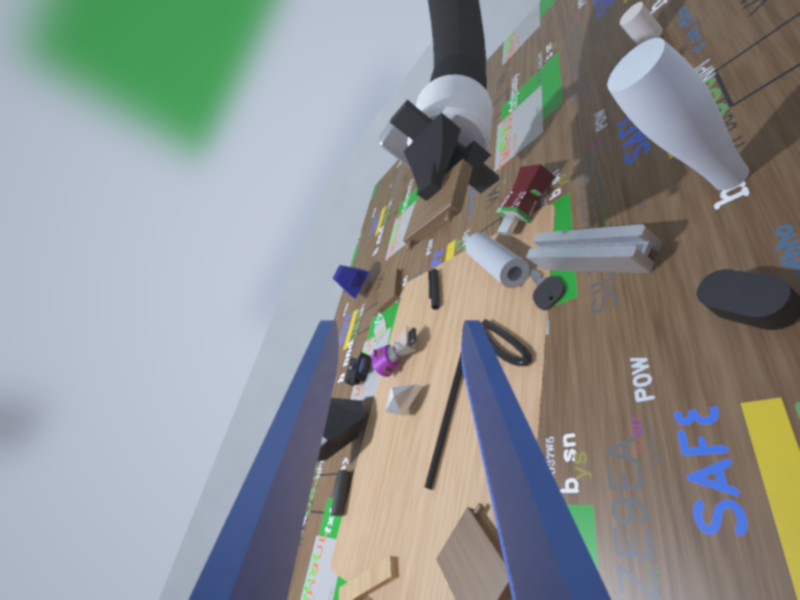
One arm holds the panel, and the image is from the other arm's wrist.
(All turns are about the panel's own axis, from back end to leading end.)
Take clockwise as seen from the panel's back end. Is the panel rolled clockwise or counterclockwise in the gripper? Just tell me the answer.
clockwise
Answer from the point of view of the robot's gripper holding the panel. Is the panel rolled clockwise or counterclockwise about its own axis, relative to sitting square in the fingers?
clockwise
